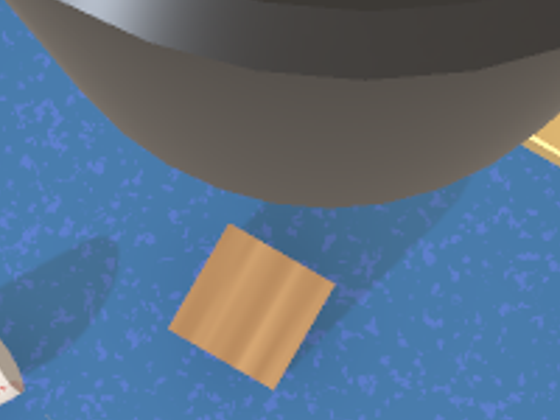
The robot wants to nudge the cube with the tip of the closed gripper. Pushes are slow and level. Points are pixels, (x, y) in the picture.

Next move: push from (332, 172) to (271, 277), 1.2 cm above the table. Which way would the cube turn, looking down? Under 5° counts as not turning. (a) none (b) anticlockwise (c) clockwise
a
